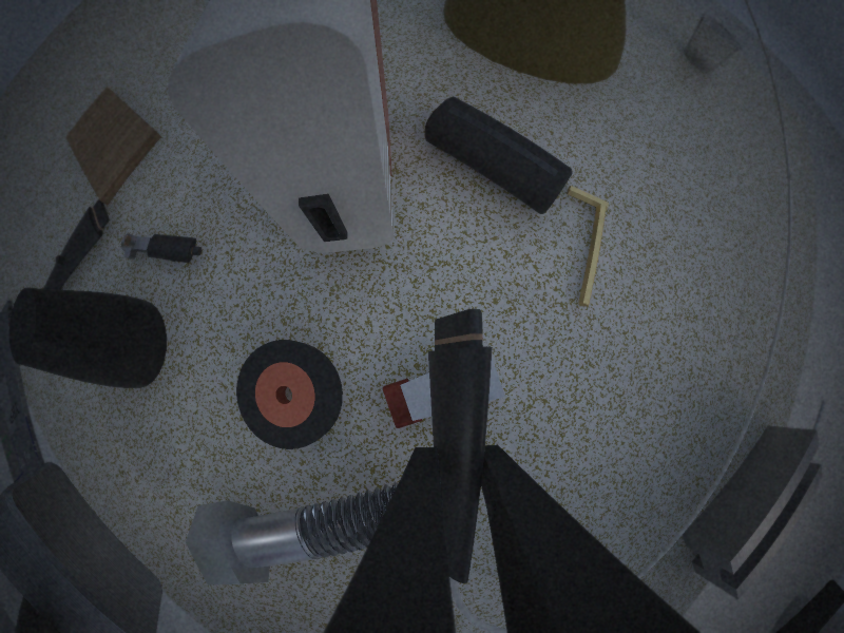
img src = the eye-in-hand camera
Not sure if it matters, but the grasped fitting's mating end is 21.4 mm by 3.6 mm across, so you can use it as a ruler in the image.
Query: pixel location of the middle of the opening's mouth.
[325, 225]
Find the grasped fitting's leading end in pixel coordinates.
[456, 315]
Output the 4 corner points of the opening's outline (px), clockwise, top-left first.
[307, 209], [323, 207], [340, 238], [327, 239]
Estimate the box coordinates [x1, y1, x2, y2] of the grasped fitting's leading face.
[433, 308, 482, 320]
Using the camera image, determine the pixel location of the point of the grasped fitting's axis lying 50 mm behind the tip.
[455, 504]
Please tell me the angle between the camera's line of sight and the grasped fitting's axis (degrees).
81 degrees
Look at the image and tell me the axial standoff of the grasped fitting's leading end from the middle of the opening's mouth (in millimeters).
28.3 mm
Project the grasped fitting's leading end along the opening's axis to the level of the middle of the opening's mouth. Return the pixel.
[445, 214]
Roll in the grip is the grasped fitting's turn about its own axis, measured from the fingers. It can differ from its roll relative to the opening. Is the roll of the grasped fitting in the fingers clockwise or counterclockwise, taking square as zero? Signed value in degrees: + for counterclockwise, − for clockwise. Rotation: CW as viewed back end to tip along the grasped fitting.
-22
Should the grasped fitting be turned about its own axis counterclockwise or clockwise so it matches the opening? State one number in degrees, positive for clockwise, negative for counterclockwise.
-22
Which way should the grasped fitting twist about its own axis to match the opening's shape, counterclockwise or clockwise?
counterclockwise
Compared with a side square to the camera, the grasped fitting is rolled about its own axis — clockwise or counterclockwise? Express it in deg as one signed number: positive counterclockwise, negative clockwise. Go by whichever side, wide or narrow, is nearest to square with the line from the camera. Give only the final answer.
-29
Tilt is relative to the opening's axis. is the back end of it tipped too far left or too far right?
left
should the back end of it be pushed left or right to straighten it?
right
